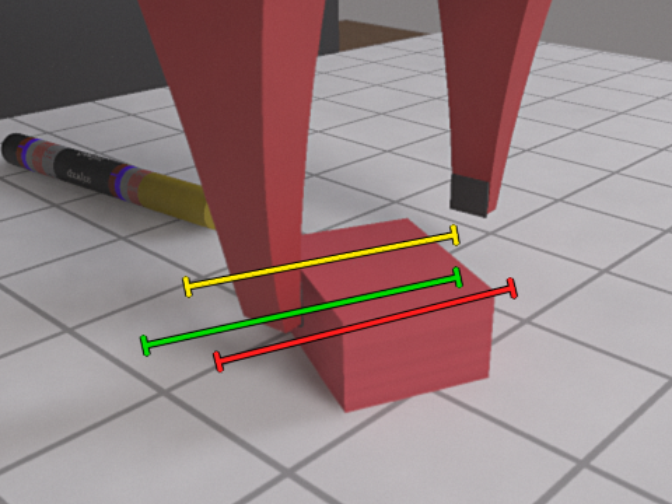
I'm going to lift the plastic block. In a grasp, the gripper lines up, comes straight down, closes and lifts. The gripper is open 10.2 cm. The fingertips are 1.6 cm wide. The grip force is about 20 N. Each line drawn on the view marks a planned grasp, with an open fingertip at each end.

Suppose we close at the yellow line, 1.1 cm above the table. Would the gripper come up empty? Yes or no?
Yes
